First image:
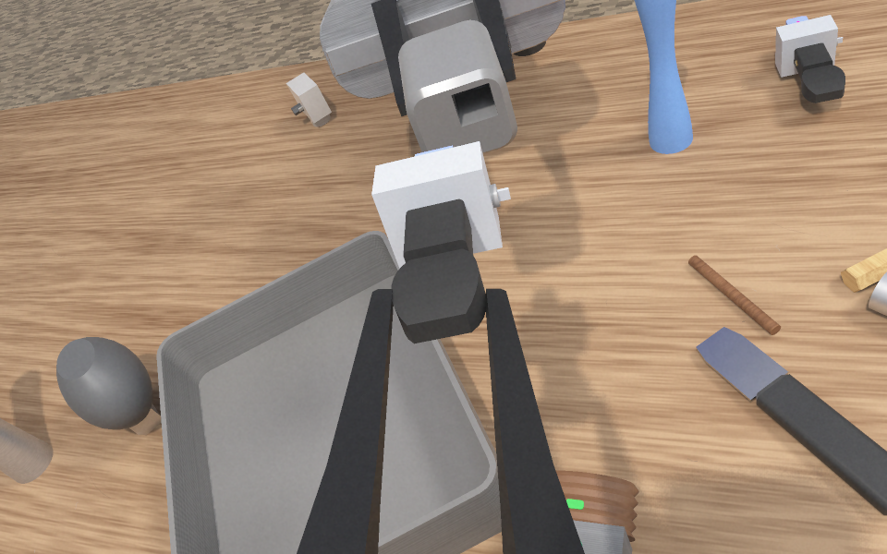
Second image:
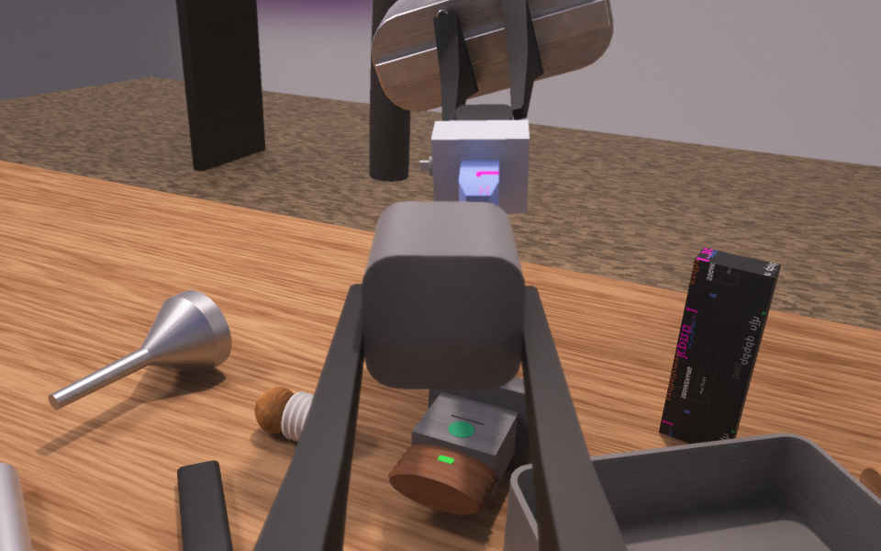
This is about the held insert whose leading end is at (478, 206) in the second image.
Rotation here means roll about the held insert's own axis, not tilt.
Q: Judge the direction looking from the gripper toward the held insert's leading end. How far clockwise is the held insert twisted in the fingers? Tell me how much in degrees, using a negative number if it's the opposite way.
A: -15
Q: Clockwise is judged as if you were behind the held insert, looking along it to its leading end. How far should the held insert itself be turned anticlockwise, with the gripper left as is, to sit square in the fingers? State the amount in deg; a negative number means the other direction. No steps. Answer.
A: -15
